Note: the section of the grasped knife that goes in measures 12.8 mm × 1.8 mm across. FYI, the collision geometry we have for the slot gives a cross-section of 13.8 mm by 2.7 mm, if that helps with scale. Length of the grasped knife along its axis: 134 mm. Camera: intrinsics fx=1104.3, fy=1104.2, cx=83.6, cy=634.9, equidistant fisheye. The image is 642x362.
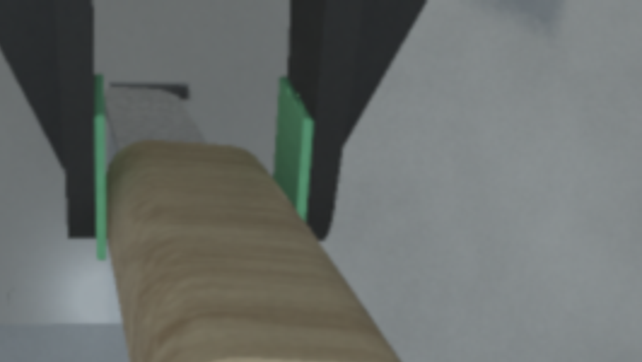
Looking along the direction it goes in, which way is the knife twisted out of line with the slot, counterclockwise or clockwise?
It's twisted 3.4° clockwise out of line.
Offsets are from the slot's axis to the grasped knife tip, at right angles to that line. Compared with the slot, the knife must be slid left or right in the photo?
Right
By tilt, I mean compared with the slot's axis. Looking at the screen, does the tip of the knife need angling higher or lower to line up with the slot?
Lower
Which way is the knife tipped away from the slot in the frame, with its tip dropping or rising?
rising
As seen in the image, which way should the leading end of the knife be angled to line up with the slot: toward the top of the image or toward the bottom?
bottom
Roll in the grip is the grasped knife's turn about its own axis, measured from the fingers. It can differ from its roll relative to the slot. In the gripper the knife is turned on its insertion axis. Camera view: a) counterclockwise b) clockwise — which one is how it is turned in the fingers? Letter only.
b
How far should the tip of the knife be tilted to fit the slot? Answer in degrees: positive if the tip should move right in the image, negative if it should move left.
+3.1°
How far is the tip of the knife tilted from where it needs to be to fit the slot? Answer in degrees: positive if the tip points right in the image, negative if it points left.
-3.1°
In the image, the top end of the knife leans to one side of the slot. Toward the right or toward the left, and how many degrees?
Toward the right, 3.1°
